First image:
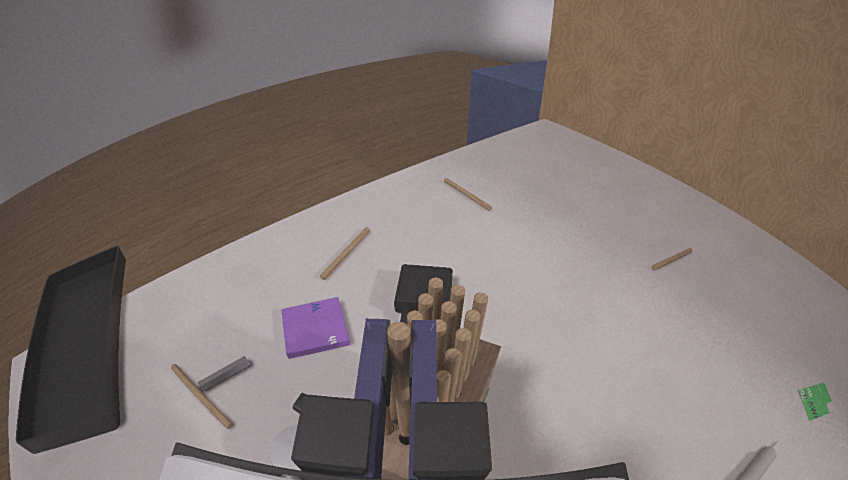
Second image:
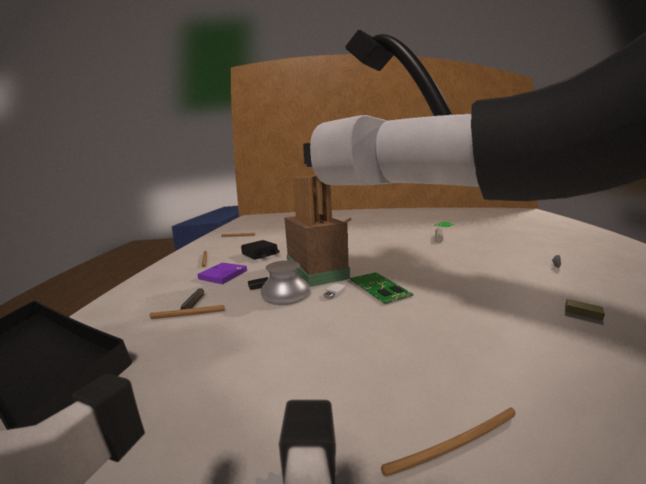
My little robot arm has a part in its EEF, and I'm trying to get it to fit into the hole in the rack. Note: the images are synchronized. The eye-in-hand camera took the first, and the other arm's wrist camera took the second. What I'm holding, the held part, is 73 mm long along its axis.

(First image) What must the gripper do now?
It's lined up and straight, so slide it straight in.
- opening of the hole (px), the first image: (406,437)
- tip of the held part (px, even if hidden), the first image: (406,430)
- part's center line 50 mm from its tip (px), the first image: (401,373)
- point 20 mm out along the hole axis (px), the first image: (405,421)
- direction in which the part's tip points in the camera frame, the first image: [-0.01, 0.78, 0.63]
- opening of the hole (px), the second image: (321,222)
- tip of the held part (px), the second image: (320,214)
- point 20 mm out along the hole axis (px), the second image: (320,203)
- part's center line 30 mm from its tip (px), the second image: (319,185)
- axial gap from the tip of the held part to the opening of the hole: 8.7 mm
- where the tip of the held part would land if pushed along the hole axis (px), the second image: (321,222)
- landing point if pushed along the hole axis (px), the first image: (407,437)
